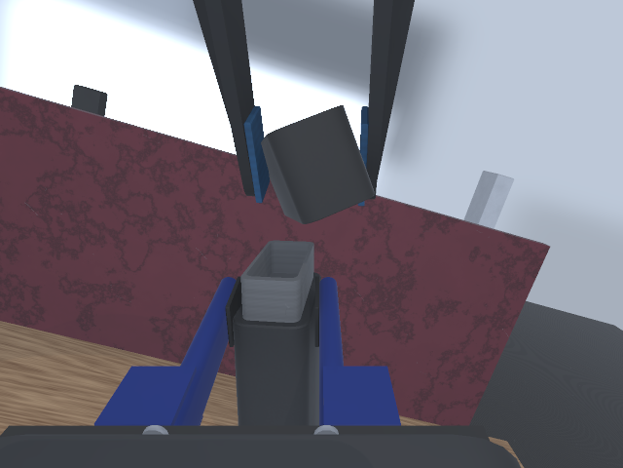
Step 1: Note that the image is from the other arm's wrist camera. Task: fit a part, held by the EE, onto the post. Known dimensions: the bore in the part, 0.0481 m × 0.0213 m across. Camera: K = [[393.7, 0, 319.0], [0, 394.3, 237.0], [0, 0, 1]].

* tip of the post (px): (282, 257)
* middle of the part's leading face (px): (324, 206)
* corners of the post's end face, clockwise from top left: (269, 240), (314, 241), (299, 281), (238, 278)
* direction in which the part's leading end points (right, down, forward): [0.36, 0.91, 0.20]
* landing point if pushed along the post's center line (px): (323, 255)
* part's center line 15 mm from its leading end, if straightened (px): (324, 166)
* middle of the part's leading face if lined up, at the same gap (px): (281, 207)
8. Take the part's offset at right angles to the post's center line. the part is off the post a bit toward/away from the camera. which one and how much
away, 3.0 mm
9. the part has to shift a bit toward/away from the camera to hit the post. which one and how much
toward, 3.0 mm
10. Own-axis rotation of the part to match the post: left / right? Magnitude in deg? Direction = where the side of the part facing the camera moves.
20° left
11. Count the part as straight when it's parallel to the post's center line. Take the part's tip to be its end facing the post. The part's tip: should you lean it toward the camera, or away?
away
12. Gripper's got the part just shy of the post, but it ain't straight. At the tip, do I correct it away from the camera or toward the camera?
Away
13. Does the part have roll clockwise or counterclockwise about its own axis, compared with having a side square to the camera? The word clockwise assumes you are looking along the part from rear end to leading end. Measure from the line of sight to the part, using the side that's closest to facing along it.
counterclockwise
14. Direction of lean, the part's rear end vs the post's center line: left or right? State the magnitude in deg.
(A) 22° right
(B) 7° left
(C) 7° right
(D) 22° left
D
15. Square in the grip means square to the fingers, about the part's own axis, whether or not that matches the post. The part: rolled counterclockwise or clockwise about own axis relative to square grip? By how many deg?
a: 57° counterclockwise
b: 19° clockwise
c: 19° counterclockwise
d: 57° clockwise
c
